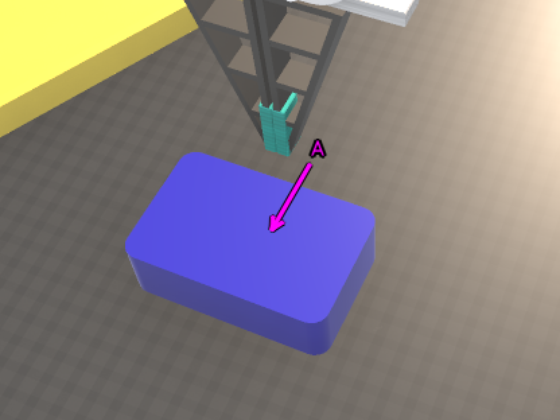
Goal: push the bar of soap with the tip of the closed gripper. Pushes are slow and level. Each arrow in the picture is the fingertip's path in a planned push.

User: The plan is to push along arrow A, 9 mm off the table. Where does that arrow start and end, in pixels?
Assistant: From [309, 165] to [272, 229]

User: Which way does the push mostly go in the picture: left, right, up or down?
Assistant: down

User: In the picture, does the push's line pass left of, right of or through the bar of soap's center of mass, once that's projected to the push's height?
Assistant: Through it

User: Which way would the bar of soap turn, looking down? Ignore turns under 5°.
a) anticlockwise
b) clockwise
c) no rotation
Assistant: c
